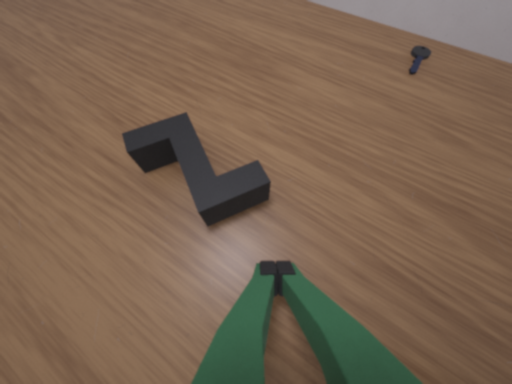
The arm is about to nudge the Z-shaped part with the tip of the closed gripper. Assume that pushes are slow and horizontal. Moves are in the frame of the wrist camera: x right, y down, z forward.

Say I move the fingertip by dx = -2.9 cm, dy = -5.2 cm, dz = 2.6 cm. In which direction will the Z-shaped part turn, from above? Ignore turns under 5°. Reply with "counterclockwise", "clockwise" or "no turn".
counterclockwise
